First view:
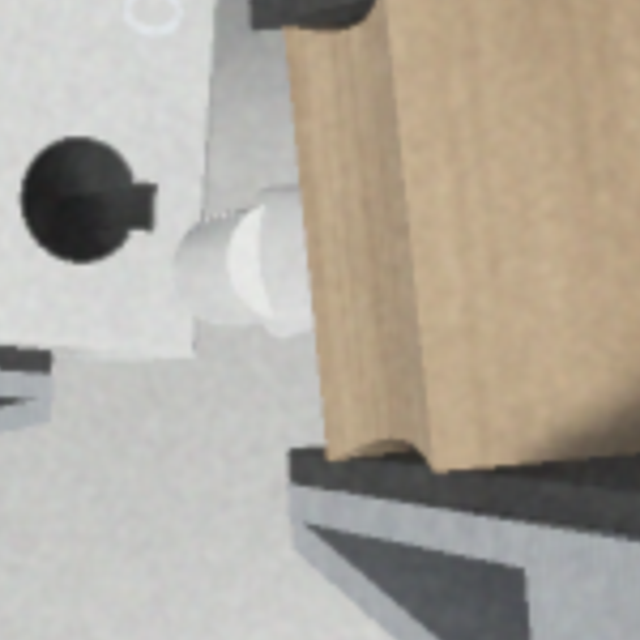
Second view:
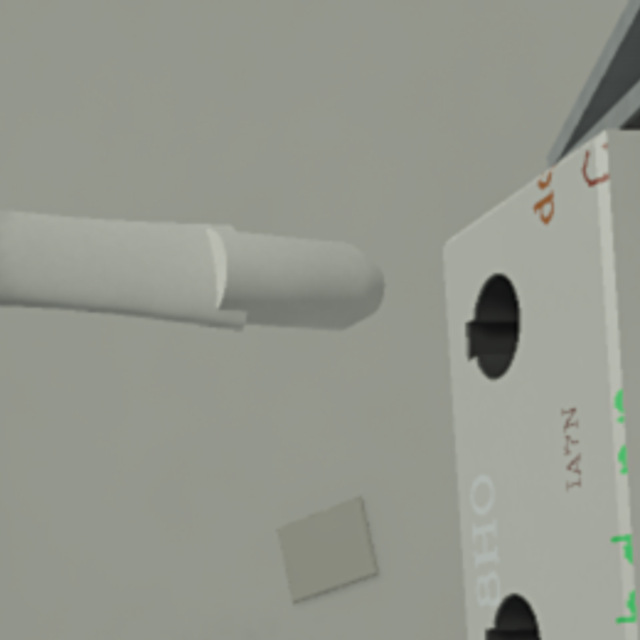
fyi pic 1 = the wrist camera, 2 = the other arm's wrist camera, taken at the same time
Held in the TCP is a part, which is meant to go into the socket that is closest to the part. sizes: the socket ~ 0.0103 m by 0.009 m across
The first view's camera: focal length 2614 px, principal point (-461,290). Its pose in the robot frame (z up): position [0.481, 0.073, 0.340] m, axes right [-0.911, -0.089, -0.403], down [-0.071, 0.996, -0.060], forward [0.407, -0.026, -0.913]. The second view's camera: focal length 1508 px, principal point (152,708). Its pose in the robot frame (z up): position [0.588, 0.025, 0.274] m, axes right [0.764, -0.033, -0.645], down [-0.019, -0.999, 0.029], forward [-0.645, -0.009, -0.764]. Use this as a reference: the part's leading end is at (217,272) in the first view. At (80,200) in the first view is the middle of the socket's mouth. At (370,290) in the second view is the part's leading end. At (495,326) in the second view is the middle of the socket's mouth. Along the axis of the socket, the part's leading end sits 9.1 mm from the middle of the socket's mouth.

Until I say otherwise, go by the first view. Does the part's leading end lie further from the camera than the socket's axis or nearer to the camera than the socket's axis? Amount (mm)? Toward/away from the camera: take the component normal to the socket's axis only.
Further, 5.5 mm
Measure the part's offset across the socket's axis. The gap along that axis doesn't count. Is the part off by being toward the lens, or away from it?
Away from the lens, 5.5 mm.
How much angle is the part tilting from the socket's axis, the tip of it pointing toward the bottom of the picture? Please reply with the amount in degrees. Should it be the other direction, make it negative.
2
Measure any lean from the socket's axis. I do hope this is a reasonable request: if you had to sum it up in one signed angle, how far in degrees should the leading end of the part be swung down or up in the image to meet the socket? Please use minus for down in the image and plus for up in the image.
+2°
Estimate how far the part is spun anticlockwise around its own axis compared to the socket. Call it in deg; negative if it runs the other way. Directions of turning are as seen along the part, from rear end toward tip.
10
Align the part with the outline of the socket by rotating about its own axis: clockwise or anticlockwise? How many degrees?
Clockwise, 10 degrees
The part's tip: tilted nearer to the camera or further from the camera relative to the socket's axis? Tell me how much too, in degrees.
Further, 12 degrees
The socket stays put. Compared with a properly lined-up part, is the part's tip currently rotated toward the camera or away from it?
The tip is rotated 12° away from the camera.
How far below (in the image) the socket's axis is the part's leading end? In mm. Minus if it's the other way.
6.6
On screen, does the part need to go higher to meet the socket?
Yes
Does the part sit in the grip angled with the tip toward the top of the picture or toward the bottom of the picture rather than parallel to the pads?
Down
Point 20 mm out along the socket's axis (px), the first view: (203,177)
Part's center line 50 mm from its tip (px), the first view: (469,229)
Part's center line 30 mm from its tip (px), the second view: (76,264)
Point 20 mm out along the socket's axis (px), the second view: (288,328)
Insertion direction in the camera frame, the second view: [0.97, -0.07, 0.24]
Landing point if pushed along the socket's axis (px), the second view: (459,290)
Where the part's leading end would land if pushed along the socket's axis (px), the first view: (160,278)
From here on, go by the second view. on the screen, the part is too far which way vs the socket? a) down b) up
b
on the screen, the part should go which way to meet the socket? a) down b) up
a
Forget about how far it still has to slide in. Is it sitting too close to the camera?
No
